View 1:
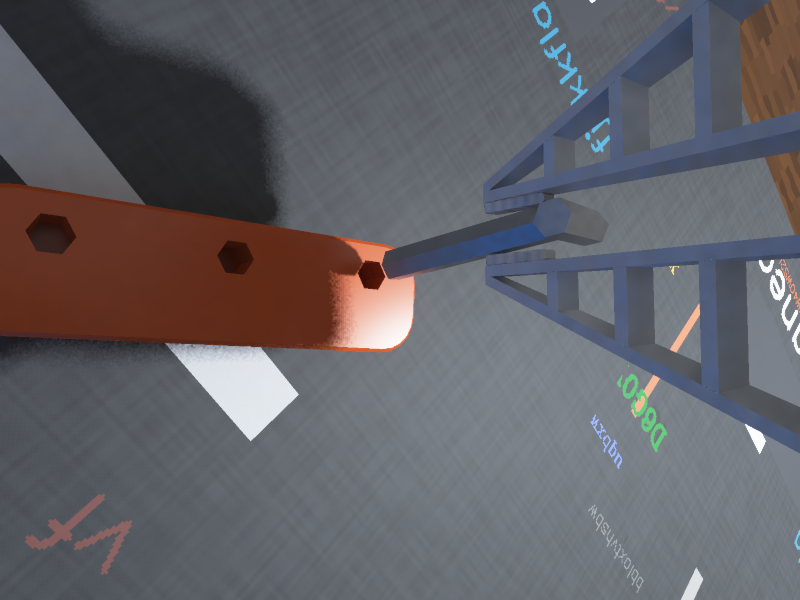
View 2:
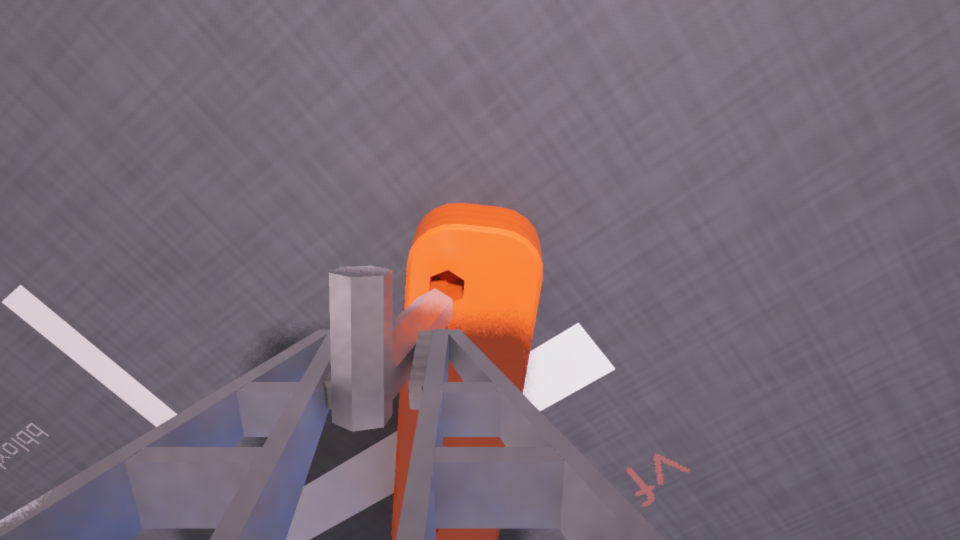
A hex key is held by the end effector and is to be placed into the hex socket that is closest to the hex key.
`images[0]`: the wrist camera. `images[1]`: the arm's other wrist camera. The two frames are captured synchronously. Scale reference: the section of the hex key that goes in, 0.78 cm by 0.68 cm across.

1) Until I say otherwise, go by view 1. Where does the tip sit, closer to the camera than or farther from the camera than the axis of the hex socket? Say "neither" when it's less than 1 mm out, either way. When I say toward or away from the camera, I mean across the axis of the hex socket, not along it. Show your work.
View 1: tip at (390, 266), hex socket at (371, 275)
View 2: tip at (435, 307), hex socket at (446, 287)
Let g be the gap along the axis, d the offset away from view 1's camera, and s the offset downward in view 1
s ≈ -1.4 mm
In view 1 it looks 4.9 mm out along the axis: 0.52 g + 0.85 d + 0.01 s = 4.9
In view 2 it looks 4.2 mm out along the axis: 0.49 g - 0.83 d - 0.28 s = 4.2
Solving: g = 8.6 mm, d = 0.5 mm
Answer: neither
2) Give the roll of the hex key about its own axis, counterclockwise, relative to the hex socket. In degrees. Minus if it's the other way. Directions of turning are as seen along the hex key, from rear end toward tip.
6
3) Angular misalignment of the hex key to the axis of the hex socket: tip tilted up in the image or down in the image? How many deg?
Down, 4 degrees
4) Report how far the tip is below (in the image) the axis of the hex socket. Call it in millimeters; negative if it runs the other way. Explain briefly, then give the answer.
Tip at (390, 266), hex socket at (371, 275)
Gap along the axis ≈ 8.6 mm
Pushed straight in, it lands at (372, 269)
Its miss has a component of 5.3 px up in the image
Scale that way ≈ 3.92 px/mm
Offset = 5.3 / 3.92 = 1.4 mm
Answer: -1.4
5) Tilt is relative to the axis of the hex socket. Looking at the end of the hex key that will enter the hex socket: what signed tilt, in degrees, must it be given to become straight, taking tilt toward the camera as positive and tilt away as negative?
-17°
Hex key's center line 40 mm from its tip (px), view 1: (541, 224)
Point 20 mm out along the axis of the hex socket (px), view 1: (417, 267)
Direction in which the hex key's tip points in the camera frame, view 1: [-0.75, 0.16, 0.64]
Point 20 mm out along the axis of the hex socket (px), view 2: (437, 340)
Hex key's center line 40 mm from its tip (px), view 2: (372, 378)
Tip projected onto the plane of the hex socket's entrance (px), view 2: (439, 286)
